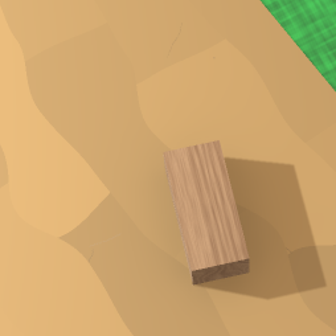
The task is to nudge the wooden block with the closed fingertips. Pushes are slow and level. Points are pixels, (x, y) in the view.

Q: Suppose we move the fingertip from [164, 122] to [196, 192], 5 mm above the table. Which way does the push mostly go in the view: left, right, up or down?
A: down

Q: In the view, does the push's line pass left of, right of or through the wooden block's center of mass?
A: Through it

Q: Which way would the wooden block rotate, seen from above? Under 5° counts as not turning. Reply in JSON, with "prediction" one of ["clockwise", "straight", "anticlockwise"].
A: {"prediction": "straight"}
